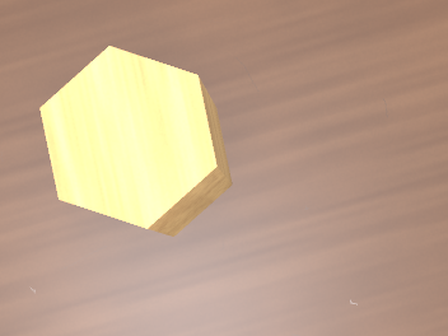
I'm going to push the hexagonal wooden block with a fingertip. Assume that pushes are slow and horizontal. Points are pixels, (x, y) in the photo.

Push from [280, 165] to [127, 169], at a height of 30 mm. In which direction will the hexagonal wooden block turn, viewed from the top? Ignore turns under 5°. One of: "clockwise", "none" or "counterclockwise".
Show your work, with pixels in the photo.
In the photo, it goes mostly left.
The center of mass is at [144, 149]. Projected to the push's height, it's at [137, 144].
The push's line passes below the center of mass.
Pushing left, below the center of mass, turns it clockwise.
Answer: clockwise
